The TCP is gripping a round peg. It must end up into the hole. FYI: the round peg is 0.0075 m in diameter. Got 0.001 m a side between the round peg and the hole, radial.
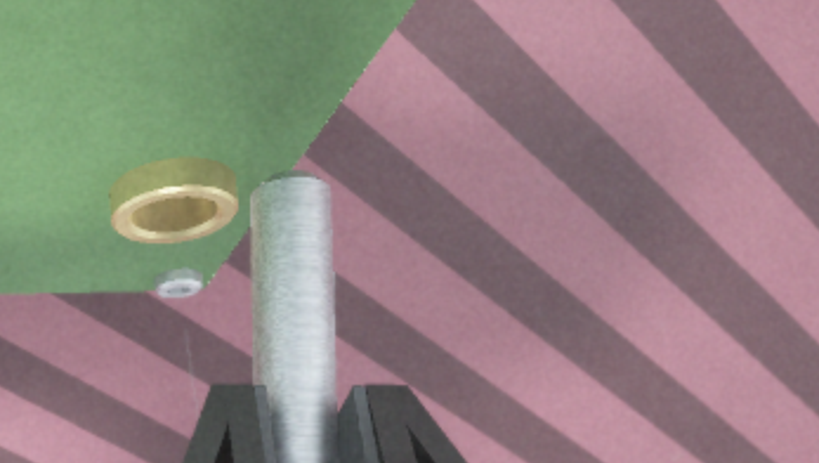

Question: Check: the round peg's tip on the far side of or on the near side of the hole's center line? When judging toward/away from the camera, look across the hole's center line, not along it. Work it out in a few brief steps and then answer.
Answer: Tip at [290, 181], hole at [174, 218]
Gap along the axis ≈ 2.6 mm
Pushed straight in, it lands at [287, 156]
Its miss has a component of 43.4 px to the near side
Scale that way ≈ 4.24 px/mm
Offset = 43.4 / 4.24 = 10.2 mm
Answer: Near side
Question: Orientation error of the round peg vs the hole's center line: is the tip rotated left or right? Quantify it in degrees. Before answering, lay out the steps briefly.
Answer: Tip at [290, 181]
20 mm back along its center line: [294, 382]
If it were straight, that would be at [313, 380]
The difference has a component of 19.2 px left
At about 11.21 px/mm, that's 19.2 / 11.21 = 1.7 mm
Its tail end leans asin(1.7 / 20) = 5° that way, so its tip points right
Answer: 5° right
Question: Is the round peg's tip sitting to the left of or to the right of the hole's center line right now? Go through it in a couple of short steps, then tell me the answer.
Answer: Tip at [290, 181], hole at [174, 218]
Gap along the axis ≈ 2.6 mm
Pushed straight in, it lands at [287, 156]
Its miss has a component of 118.0 px right
Scale that way ≈ 9.88 px/mm
Offset = 118.0 / 9.88 = 11.9 mm
Answer: Right
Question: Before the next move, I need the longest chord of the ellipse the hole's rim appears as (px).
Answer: 87
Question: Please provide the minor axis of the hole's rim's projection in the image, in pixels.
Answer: 36
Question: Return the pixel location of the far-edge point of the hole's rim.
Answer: [178, 235]
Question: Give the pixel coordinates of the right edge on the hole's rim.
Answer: [218, 212]
